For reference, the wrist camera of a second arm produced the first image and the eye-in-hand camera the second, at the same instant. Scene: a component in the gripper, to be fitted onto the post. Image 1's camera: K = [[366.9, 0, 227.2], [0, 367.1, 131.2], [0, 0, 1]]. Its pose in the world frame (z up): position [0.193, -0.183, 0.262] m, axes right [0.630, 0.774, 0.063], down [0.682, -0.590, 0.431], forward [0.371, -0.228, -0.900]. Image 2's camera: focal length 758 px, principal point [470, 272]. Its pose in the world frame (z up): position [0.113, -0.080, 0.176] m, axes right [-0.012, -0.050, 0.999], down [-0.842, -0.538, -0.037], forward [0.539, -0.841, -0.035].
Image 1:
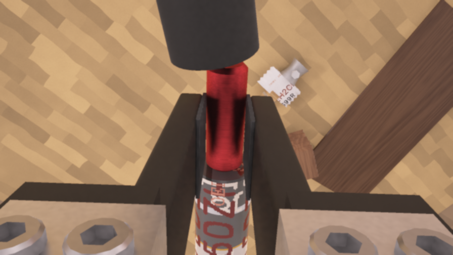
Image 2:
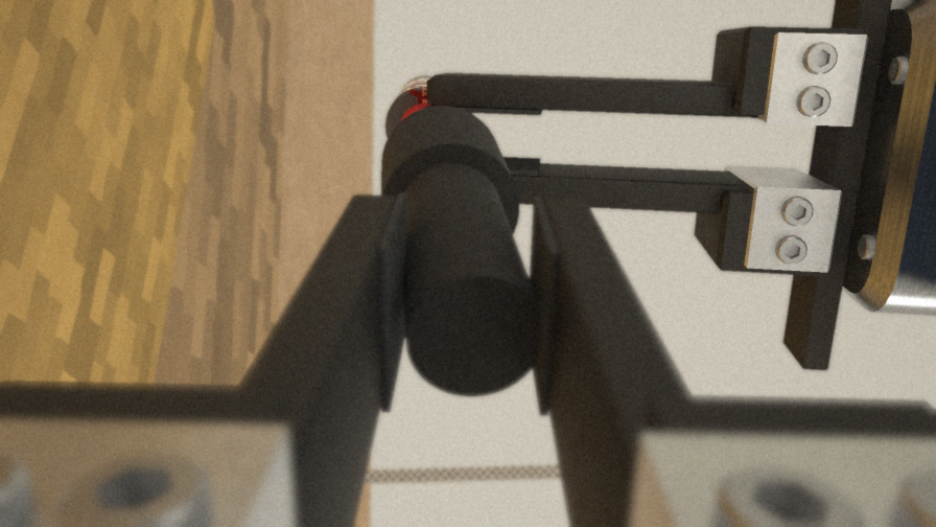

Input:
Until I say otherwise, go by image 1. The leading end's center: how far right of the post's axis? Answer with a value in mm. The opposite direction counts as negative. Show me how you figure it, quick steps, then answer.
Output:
Leading end at [214, 52], post at [227, 62]
Gap along the axis ≈ 3.9 mm
Pushed straight on, it lands at [214, 66]
Its miss has a component of 13.0 px left
Scale that way ≈ 3.65 px/mm
Offset = 13.0 / 3.65 = 3.6 mm
So: -3.6
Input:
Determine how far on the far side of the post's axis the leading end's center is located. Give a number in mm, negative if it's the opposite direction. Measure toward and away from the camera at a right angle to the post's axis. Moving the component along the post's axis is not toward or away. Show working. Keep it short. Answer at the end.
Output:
Leading end at [214, 52], post at [227, 62]
Gap along the axis ≈ 3.9 mm
Pushed straight on, it lands at [214, 66]
Its miss has a component of 4.4 px towards the camera
Scale that way ≈ 1.23 px/mm
Offset = 4.4 / 1.23 = 3.6 mm
So: -3.6
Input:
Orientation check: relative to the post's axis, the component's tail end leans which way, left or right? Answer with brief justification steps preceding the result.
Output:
Leading end at [214, 52]
10 mm back along its center line: [208, 14]
If it were straight, that would be at [215, 13]
The difference has a component of 7.0 px left
At about 4.0 px/mm, that's 7.0 / 4.0 = 1.8 mm
Its tail end leans asin(1.8 / 10) = 10° that way, so its leading end points right
So: Left
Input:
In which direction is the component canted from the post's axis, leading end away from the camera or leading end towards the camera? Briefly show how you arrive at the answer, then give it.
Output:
If it were straight, the component would be seen about 72° from end-on
It's seen about 70° from end-on
Its tail end leans 72 - 70 = 2° towards the camera, so its leading end points away from the camera
So: Away
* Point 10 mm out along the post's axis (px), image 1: [228, 26]
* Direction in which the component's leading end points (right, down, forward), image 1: [0.14, 0.83, 0.53]
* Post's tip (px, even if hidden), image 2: [423, 144]
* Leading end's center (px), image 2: [441, 164]
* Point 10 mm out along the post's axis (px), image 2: [422, 150]
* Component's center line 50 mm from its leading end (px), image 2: [464, 278]
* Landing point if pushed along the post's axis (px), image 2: [441, 161]
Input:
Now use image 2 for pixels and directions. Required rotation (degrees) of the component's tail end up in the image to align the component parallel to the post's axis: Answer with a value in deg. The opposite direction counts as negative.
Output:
10
